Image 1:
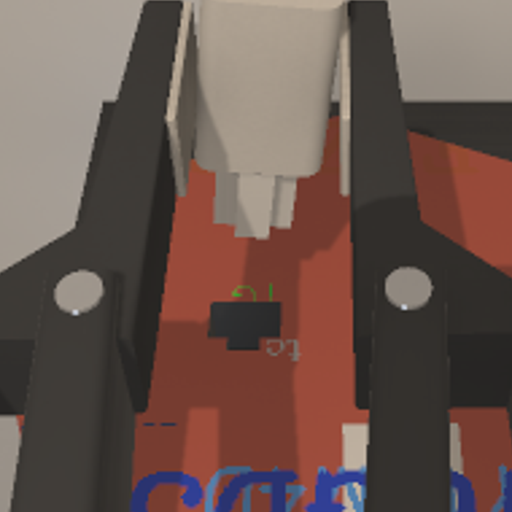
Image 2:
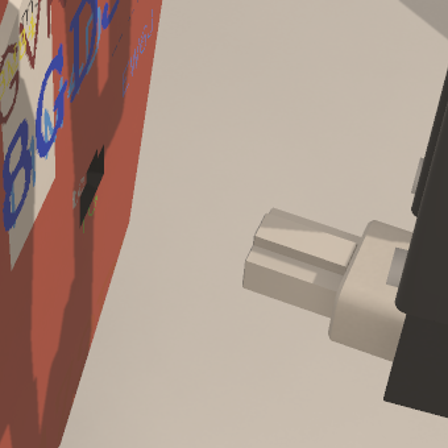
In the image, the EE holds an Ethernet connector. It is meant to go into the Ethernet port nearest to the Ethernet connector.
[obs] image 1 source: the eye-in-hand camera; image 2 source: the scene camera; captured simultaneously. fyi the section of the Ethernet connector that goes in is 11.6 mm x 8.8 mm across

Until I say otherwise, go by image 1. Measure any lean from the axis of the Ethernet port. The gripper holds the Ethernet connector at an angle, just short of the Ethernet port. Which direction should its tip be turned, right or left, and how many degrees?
Right, 6 degrees

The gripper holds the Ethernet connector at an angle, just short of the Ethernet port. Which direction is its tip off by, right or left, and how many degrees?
Left, 6 degrees

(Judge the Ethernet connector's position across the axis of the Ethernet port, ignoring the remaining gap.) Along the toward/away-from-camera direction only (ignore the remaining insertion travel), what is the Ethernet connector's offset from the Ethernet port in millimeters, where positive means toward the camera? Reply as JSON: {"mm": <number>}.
{"mm": -1.3}

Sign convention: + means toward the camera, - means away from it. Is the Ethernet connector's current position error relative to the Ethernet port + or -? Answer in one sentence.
The error is -.

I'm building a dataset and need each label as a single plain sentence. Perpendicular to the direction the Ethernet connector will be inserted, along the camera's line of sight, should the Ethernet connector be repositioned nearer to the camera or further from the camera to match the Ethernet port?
It should be repositioned nearer to the camera.

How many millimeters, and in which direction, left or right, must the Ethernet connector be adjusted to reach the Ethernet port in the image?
2.8 mm, left

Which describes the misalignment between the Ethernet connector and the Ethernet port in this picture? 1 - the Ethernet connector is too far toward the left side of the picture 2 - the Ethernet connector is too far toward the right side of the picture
2
